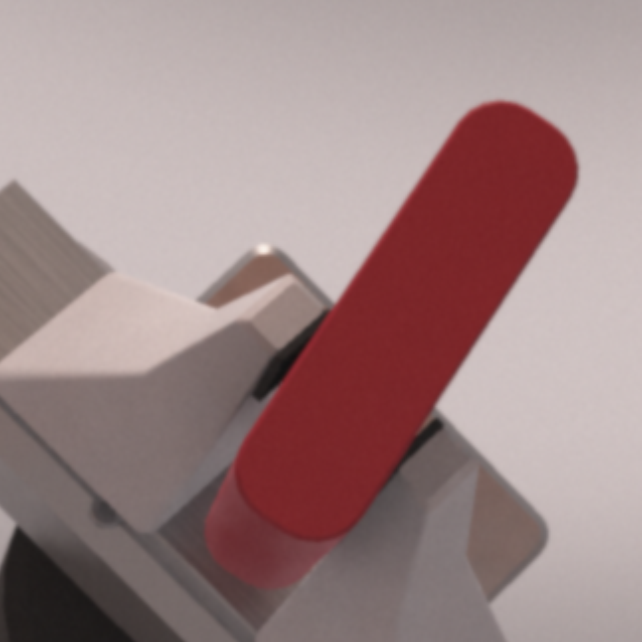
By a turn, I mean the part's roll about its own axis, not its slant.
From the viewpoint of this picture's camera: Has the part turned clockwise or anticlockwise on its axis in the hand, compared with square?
Anticlockwise
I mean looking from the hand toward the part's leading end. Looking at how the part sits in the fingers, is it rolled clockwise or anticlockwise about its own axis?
Clockwise
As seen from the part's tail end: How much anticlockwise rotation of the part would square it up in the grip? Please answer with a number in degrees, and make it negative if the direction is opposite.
13
